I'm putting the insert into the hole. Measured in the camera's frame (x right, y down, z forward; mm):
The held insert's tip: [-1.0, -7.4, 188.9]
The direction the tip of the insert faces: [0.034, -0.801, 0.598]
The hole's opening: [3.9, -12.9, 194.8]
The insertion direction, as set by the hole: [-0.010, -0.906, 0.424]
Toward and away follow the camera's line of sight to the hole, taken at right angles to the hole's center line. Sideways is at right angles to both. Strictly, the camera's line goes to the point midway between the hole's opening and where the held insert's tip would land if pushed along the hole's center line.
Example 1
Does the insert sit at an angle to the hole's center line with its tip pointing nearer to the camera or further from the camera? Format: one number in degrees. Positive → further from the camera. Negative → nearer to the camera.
12
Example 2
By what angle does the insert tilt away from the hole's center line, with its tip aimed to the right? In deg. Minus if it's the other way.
2
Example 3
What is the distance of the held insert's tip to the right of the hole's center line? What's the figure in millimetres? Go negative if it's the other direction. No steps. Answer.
-4.9
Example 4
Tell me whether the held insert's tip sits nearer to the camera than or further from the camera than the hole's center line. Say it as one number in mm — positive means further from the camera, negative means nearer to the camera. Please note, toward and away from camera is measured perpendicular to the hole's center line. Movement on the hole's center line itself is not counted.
-3.1
